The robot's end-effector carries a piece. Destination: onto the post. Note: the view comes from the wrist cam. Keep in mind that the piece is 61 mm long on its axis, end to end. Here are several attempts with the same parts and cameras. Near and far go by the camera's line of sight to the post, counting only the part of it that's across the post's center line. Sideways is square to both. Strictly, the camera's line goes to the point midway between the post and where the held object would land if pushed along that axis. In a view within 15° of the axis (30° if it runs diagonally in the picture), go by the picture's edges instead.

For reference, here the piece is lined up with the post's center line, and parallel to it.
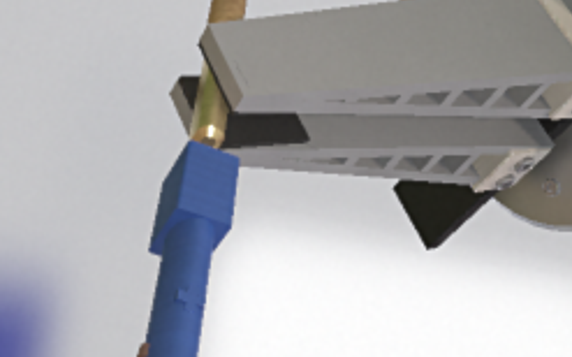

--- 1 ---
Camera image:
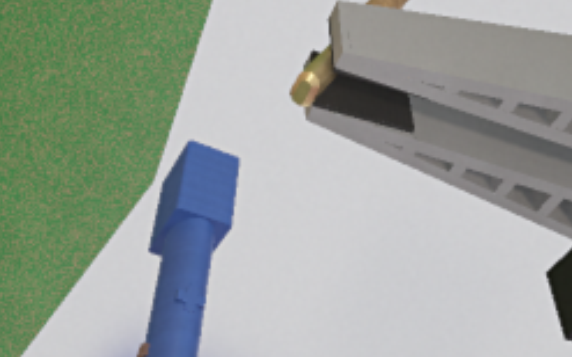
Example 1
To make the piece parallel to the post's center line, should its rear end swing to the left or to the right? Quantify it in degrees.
Left, 26.0 deg
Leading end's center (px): (200, 170)
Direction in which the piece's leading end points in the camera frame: [0.00, -0.72, 0.69]
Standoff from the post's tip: 31 mm

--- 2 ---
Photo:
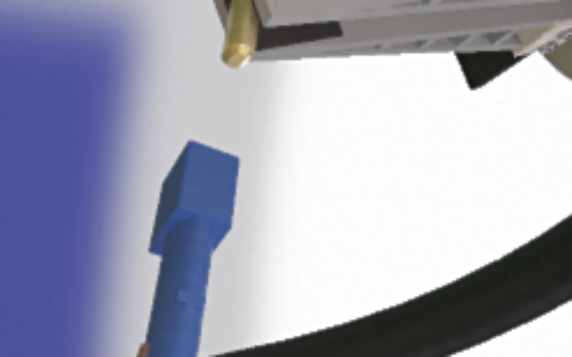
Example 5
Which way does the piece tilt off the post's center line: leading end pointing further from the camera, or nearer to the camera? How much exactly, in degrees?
Further, 19.9 deg
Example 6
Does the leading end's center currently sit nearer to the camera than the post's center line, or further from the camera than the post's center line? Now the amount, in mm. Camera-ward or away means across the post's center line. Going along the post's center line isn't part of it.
Nearer, 3 mm
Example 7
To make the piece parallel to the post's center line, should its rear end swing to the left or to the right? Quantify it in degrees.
Left, 1.1 deg
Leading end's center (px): (200, 170)
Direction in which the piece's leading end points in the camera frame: [0.00, -0.72, 0.69]
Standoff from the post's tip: 24 mm

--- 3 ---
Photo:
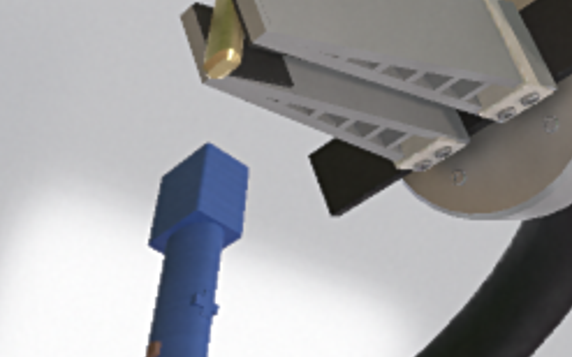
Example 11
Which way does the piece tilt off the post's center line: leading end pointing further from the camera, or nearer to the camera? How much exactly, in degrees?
Further, 0.1 deg
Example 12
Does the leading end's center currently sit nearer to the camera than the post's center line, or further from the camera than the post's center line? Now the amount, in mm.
0 mm
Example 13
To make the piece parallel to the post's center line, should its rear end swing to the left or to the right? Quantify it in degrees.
Right, 0.1 deg
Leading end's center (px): (205, 172)
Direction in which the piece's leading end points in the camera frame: [0.00, -0.72, 0.69]
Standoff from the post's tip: 27 mm

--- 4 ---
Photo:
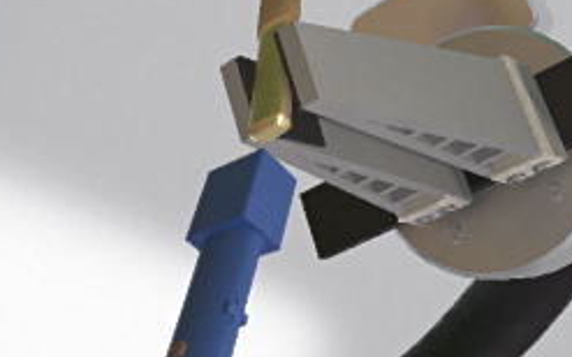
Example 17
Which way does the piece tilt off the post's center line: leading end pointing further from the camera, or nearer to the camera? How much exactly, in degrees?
Nearer, 1.5 deg
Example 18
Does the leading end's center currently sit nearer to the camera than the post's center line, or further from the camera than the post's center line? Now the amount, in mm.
Nearer, 4 mm
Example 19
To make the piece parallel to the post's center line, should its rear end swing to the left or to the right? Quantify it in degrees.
Right, 8.3 deg
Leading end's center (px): (252, 175)
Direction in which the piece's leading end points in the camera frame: [0.15, -0.72, 0.68]
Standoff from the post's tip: 14 mm

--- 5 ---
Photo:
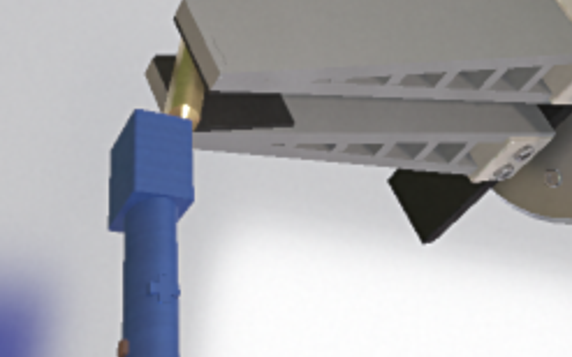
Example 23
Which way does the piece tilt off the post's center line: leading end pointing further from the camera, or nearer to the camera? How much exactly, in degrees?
Nearer, 8.9 deg
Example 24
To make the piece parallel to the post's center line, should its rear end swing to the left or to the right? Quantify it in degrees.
Left, 10.5 deg
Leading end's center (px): (150, 134)
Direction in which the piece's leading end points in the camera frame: [-0.13, -0.84, 0.53]
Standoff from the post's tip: 2 mm

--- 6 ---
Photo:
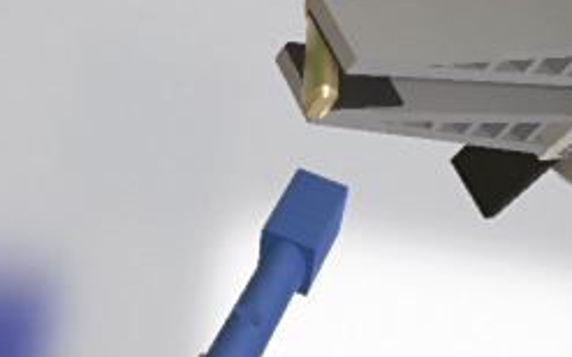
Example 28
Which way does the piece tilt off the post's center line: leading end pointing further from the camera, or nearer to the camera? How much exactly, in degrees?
Further, 3.0 deg
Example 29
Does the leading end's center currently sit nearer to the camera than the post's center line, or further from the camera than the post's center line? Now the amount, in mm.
Further, 2 mm
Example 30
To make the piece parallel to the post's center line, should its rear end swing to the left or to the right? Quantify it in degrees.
Right, 20.6 deg
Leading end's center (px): (319, 201)
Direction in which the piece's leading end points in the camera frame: [0.35, -0.63, 0.69]
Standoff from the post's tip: 22 mm

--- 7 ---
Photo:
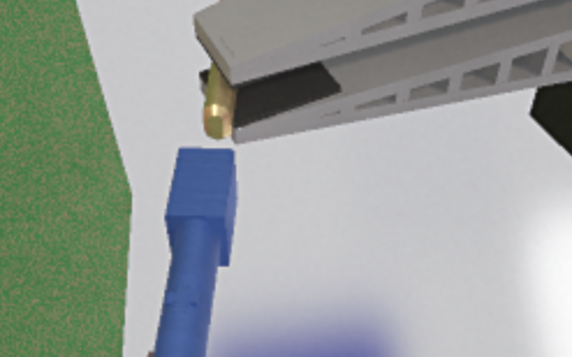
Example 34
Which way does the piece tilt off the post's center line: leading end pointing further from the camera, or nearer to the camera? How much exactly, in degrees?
0.0 deg
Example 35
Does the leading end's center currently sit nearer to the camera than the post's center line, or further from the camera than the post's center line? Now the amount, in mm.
0 mm
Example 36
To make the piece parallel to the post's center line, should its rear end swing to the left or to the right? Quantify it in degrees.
Right, 0.2 deg
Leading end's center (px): (209, 173)
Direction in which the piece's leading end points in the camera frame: [0.00, -0.72, 0.69]
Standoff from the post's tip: 11 mm
